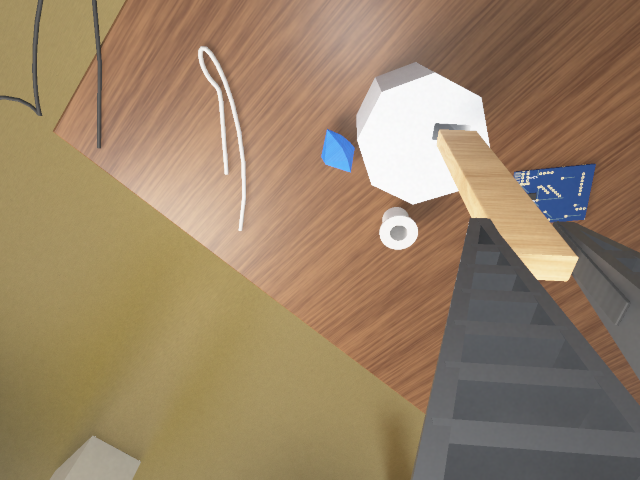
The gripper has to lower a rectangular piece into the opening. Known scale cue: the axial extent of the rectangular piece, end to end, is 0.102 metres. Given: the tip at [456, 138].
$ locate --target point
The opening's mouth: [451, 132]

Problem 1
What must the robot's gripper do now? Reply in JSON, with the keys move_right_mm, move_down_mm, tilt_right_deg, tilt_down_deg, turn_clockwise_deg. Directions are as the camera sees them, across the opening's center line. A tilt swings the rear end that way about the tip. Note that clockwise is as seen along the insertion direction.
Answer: {"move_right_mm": 0.0, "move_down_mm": -0.1, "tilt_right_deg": 0, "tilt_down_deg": -5, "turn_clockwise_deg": 2}
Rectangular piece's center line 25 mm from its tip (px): [468, 157]
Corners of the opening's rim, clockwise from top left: [434, 122], [471, 125], [467, 142], [431, 139]
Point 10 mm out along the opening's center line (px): [455, 137]
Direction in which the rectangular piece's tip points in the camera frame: [0.08, -0.55, 0.83]
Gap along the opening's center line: 1.14 cm
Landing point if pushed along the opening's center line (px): [451, 132]
